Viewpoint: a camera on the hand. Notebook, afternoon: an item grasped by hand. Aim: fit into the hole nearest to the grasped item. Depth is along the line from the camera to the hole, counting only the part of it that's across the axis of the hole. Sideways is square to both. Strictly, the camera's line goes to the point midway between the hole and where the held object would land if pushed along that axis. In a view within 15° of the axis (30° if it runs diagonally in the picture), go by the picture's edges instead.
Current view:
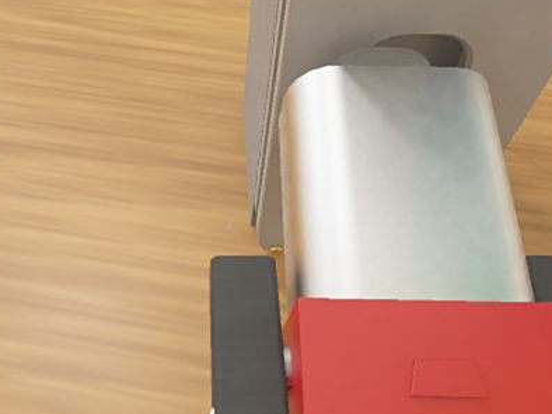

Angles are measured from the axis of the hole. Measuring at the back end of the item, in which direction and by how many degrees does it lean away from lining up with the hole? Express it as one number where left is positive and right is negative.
+5°
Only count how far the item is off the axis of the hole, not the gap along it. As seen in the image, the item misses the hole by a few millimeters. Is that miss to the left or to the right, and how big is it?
To the left, 6 mm
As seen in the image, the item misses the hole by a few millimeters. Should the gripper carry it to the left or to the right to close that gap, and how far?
To the right, 6 mm
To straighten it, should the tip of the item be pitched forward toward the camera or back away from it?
The tip should be pitched back away from the camera.
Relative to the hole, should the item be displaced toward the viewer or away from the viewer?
Away from the viewer
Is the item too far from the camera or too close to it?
Too close to the camera, by 4 mm.
